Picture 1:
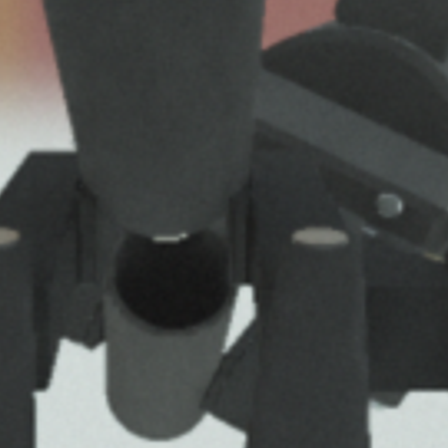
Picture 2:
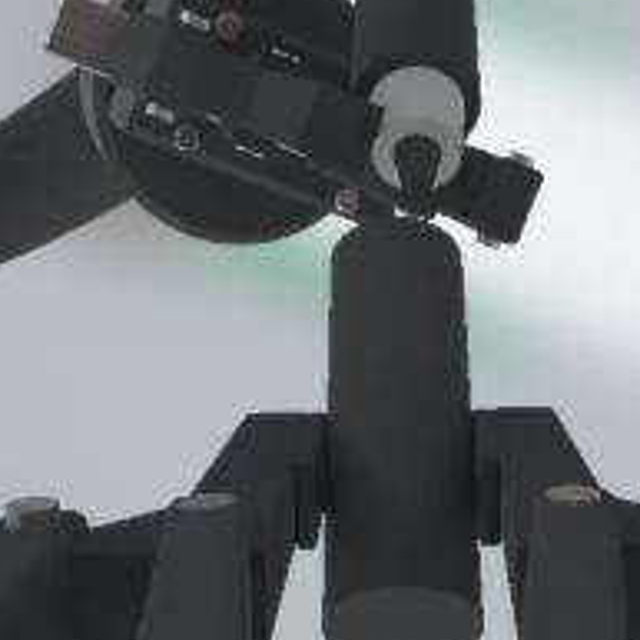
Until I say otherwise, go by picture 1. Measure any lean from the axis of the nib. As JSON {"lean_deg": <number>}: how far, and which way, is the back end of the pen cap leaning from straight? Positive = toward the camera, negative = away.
{"lean_deg": 5}

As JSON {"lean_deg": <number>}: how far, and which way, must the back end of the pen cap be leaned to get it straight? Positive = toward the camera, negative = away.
{"lean_deg": -5}

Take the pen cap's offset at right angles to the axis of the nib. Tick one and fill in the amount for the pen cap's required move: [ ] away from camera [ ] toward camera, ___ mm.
Away from camera, 5 mm

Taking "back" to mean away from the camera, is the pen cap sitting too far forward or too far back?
too far forward

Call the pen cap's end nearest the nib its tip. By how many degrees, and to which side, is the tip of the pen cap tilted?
4° to the right
